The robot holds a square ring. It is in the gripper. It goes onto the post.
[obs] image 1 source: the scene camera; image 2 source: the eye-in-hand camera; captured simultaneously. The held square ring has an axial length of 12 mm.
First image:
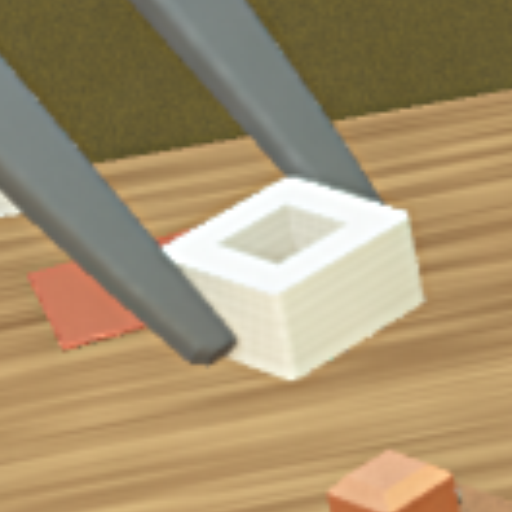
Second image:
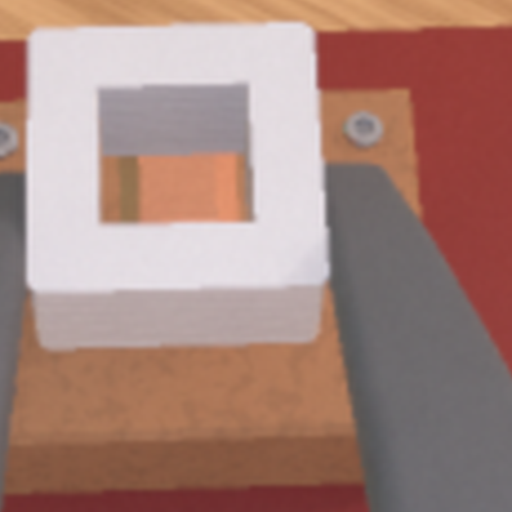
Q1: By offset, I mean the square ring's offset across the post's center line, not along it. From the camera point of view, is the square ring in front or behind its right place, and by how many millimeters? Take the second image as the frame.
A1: In front, 12 mm

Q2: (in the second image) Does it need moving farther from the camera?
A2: Yes.

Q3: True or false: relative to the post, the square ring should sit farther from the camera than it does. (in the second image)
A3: True
